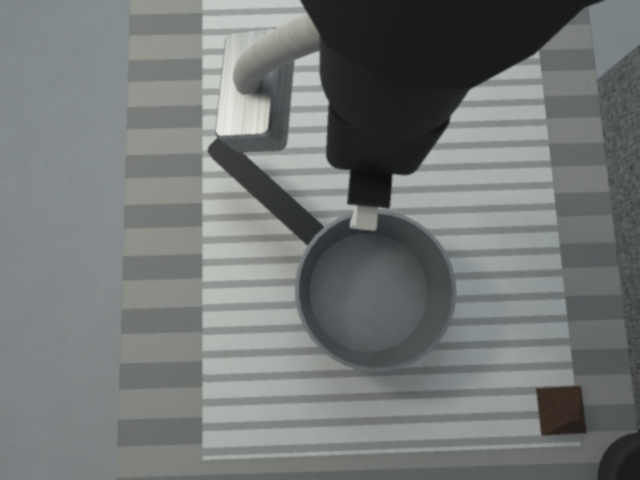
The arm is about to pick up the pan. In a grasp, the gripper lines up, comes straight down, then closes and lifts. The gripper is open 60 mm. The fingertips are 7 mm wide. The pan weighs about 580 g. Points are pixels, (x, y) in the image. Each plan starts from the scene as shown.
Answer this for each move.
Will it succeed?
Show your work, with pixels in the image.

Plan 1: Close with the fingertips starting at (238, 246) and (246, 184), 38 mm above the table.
Way in: a finger hits the pan at (239, 177).
Answer: No

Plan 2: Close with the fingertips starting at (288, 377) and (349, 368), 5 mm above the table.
Way in: a finger hits the pan at (364, 370).
Answer: No
